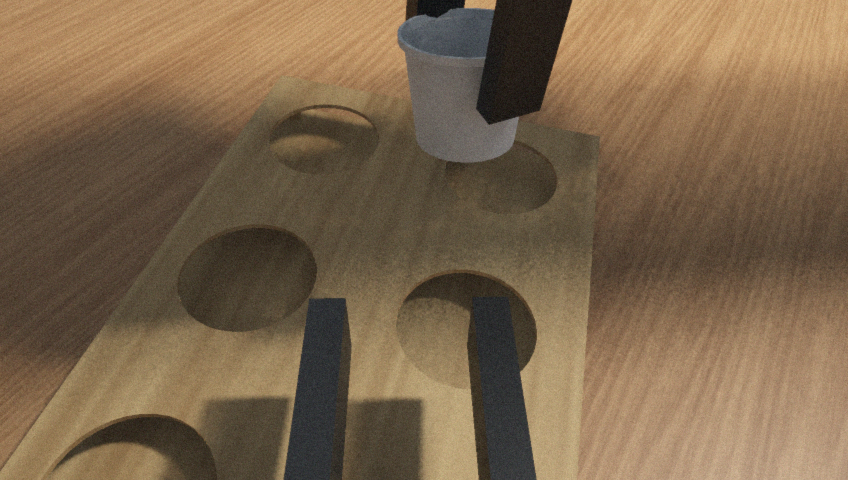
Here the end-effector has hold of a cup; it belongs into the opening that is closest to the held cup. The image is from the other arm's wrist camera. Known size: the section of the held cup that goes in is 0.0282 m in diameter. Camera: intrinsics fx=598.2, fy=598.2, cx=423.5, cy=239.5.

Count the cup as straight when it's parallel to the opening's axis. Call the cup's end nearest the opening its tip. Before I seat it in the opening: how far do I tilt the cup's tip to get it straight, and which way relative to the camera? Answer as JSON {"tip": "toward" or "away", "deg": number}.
{"tip": "away", "deg": 9}

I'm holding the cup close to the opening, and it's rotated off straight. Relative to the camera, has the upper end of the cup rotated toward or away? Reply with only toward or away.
away

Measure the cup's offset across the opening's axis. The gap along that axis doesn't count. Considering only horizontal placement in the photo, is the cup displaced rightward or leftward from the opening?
It's displaced leftward.

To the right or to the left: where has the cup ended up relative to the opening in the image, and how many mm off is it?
To the left, 12.4 mm

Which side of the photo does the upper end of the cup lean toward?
The left.

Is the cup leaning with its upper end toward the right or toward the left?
Its upper end is leaning toward the left.

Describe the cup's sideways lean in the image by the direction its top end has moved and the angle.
Left, 6°
